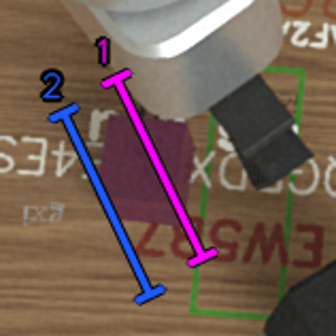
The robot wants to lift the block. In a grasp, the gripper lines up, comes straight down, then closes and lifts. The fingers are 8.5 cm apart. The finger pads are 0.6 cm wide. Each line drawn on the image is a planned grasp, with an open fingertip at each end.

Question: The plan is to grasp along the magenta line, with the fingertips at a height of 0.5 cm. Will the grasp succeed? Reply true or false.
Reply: true
